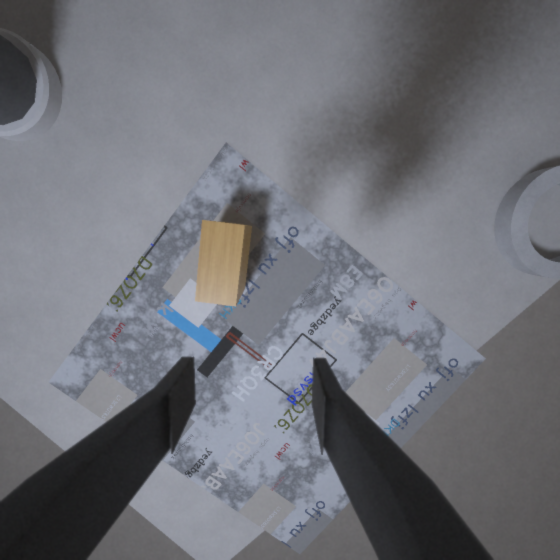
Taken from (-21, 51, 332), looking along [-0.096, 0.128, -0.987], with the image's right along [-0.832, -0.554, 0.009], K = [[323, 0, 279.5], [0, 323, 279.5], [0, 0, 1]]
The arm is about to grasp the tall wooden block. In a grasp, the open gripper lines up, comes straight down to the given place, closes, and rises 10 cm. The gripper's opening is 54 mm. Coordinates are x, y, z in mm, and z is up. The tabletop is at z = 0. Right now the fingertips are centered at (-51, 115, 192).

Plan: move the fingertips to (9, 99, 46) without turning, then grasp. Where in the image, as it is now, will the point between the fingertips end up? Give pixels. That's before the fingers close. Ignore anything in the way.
(218, 254)

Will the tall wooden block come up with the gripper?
Yes.
